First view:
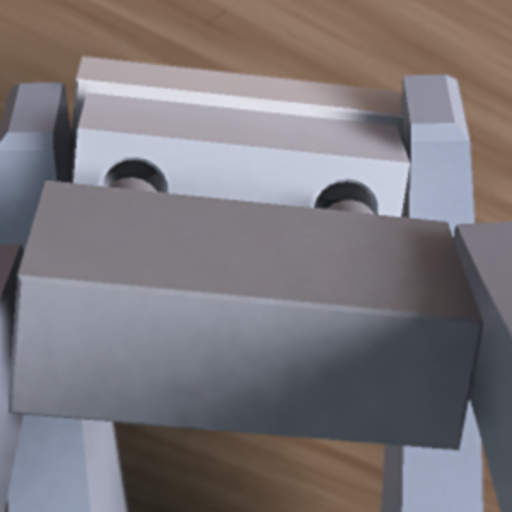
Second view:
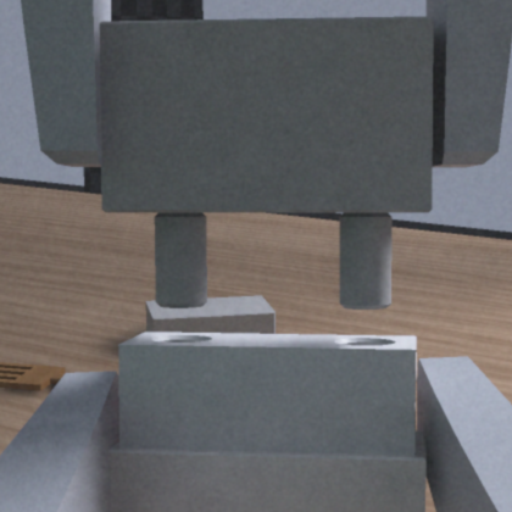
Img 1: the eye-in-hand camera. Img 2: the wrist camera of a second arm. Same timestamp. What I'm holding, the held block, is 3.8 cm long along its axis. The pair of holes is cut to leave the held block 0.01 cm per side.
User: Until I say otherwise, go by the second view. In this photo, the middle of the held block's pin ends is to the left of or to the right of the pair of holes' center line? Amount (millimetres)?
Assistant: 0 mm
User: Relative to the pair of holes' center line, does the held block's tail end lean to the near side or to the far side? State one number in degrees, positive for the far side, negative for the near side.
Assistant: 0.0
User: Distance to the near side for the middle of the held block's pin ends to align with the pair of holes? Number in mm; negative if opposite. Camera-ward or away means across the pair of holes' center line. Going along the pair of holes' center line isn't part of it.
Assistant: 0
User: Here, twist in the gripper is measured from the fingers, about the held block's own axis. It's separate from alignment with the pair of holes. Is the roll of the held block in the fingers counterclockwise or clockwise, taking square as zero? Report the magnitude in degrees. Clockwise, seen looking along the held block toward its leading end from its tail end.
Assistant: clockwise, 8.9°
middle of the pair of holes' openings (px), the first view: (239,200)
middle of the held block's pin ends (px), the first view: (240,215)
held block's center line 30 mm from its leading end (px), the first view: (244,328)
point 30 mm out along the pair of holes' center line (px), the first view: (245,307)
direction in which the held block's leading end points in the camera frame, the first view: [-0.08, -0.35, 0.93]
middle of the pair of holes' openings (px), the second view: (272,340)
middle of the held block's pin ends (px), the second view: (272,306)
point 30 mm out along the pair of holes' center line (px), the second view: (272,123)
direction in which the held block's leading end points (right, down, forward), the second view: [0.00, 1.00, 0.09]
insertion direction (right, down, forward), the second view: [0.00, 1.00, 0.09]
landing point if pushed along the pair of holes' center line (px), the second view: (272,340)
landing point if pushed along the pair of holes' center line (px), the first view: (239,201)
